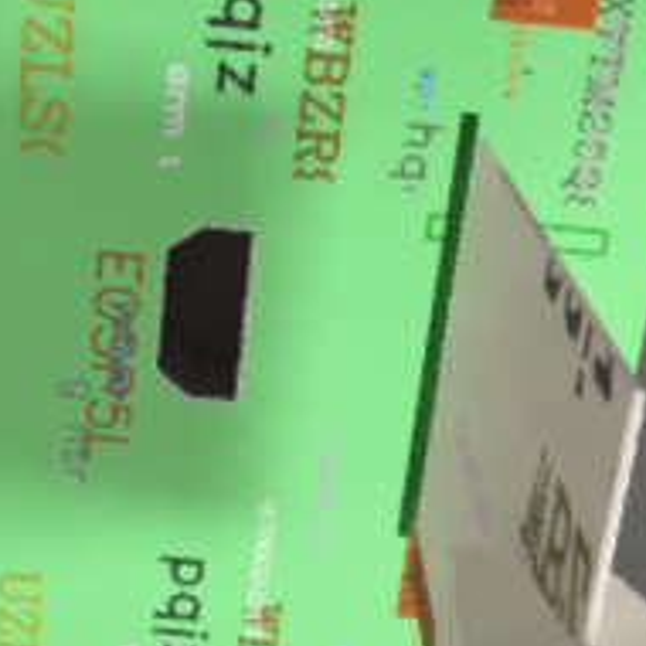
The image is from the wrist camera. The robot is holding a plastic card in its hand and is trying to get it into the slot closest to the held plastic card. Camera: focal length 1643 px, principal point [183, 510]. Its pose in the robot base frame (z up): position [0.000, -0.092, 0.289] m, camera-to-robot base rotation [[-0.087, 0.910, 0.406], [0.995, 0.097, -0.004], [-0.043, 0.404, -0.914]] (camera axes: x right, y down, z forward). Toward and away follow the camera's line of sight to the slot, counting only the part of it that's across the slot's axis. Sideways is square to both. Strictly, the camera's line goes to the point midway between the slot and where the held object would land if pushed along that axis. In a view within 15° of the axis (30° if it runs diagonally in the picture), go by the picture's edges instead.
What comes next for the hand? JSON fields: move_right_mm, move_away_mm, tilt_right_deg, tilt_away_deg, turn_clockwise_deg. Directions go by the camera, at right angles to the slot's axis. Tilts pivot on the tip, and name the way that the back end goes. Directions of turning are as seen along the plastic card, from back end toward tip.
{"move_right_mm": 0.1, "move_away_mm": 0.1, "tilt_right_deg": 0, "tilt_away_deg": 1, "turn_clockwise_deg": 0}
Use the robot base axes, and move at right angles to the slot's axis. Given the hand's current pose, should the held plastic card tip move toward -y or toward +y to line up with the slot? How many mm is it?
0 mm
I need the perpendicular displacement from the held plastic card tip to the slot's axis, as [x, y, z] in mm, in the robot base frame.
[0.1, 0.1, 0.0]
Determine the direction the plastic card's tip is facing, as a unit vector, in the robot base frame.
[0.01, 0.01, -1.00]
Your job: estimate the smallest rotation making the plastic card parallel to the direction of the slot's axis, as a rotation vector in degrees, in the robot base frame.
[0, 0, 0]
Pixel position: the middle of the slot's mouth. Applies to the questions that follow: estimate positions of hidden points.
[435, 336]
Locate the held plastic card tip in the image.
[444, 366]
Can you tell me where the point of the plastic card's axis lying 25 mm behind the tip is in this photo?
[468, 442]
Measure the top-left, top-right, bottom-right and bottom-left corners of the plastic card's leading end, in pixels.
[475, 149], [483, 150], [417, 561], [410, 561]
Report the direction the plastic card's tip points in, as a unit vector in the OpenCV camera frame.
[0.05, -0.40, 0.92]
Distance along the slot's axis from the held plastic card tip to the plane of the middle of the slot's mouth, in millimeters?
12 mm
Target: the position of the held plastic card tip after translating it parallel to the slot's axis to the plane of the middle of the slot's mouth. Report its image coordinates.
[435, 336]
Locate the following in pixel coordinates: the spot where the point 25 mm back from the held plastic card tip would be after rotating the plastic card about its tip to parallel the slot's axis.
[469, 444]
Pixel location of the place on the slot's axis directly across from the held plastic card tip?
[445, 367]
